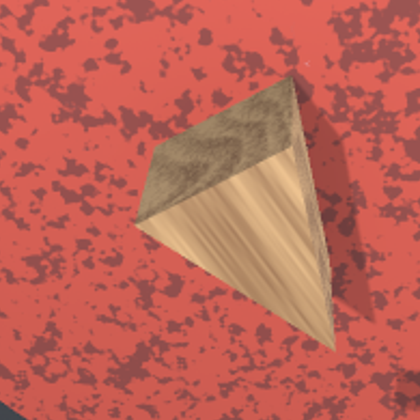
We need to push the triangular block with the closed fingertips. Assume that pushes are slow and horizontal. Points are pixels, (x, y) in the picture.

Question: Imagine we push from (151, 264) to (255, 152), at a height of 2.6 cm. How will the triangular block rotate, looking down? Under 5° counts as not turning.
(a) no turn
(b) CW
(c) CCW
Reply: b
